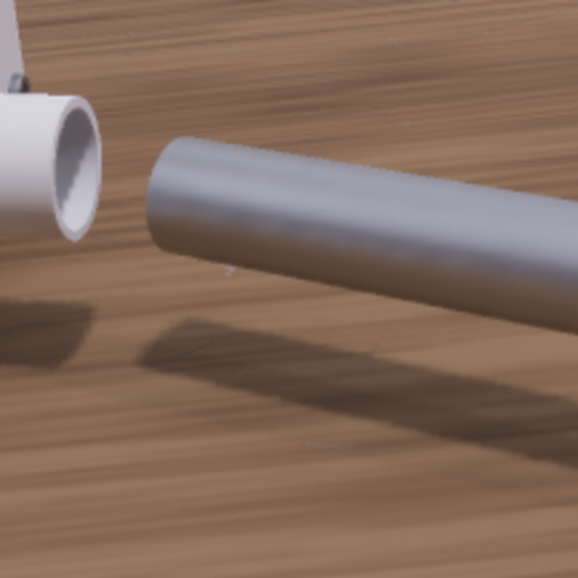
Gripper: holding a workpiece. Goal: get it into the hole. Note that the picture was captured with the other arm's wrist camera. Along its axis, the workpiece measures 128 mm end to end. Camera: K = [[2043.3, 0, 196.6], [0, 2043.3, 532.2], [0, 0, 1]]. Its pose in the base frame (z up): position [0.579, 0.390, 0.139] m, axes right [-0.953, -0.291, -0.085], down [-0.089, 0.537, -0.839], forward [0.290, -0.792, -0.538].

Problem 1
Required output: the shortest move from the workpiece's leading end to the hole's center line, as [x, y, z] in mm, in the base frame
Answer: [0.0, 1.1, 3.7]
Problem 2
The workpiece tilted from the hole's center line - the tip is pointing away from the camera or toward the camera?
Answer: Away
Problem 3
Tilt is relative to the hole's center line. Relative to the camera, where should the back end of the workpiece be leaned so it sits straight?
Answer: Away from the camera
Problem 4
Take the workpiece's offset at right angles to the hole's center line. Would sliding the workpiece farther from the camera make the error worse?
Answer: Yes
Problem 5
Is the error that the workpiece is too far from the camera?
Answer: Yes
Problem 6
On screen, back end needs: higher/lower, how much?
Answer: Higher, 7°
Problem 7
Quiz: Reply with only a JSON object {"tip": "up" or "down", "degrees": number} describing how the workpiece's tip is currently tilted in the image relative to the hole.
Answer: {"tip": "up", "degrees": 7}
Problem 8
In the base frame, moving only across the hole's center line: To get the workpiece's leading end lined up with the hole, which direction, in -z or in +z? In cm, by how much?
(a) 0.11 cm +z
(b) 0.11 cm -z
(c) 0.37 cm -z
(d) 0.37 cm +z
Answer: d
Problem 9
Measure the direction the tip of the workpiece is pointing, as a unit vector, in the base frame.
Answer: [0.96, -0.27, 0.00]
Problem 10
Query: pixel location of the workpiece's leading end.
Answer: (178, 195)
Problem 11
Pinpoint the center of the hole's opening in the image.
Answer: (76, 169)
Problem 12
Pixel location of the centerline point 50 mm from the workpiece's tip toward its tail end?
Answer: (512, 256)
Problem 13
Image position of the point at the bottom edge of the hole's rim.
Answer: (75, 230)
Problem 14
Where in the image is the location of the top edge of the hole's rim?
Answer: (78, 107)
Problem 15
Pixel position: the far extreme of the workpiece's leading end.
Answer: (209, 197)
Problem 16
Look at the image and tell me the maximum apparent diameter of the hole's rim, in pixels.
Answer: 123 px
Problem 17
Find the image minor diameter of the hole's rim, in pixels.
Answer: 43 px
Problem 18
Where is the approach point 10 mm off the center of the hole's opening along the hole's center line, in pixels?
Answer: (145, 171)
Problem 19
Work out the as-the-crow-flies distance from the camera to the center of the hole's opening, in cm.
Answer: 28.6 cm
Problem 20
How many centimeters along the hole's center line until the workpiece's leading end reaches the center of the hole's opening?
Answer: 1.41 cm
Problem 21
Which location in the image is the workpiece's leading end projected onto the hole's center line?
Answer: (174, 172)
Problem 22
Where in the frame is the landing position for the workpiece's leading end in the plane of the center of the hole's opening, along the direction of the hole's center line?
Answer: (82, 191)
